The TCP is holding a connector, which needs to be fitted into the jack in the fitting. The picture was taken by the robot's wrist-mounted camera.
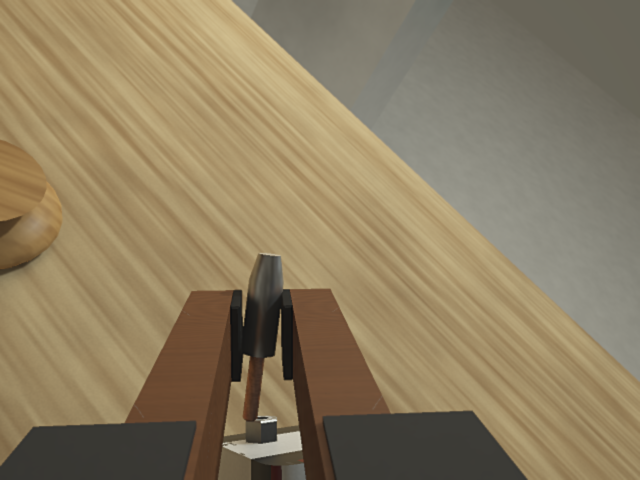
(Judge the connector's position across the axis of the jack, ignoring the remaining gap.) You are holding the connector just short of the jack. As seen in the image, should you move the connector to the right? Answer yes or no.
Yes
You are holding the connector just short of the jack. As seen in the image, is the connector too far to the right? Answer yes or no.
No
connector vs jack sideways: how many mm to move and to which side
3 mm, right
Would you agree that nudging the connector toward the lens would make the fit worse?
Yes
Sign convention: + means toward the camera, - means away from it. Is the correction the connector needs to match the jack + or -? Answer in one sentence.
The correction is -.
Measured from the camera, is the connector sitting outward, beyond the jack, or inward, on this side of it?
Inward
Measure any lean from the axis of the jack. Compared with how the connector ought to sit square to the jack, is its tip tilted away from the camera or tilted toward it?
Away from the camera
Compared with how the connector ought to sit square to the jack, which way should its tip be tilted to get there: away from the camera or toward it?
Toward it
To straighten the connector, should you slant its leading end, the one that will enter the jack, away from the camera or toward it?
toward
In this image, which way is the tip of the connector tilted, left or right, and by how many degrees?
Left, 7 degrees
